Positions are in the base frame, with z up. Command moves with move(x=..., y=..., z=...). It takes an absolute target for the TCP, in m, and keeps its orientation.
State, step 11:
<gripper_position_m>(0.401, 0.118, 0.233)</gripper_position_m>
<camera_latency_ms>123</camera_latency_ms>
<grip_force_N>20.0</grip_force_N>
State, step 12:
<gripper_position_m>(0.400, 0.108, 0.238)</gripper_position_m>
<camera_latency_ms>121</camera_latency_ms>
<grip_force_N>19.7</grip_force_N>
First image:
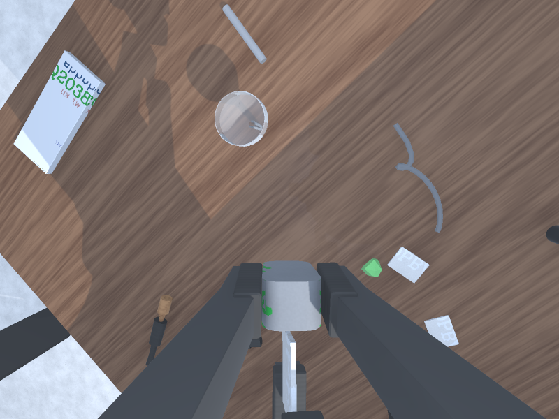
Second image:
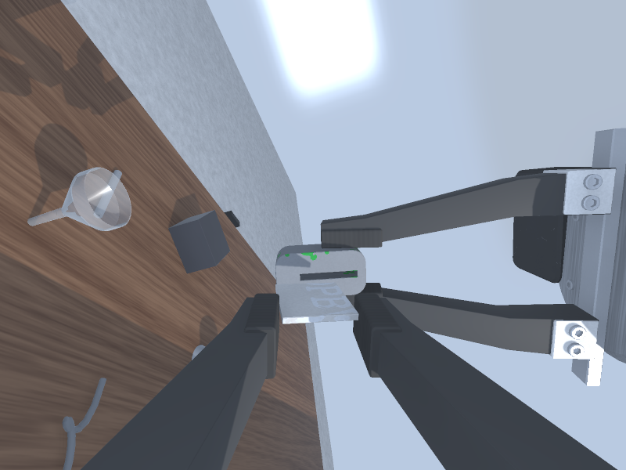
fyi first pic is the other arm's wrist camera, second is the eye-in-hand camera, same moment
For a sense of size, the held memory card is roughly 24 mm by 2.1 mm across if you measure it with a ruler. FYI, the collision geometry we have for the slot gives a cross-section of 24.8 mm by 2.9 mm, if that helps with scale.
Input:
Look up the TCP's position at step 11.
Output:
(0.401, 0.118, 0.233)
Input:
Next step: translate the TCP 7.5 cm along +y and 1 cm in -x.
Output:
move(x=0.390, y=0.183, z=0.238)
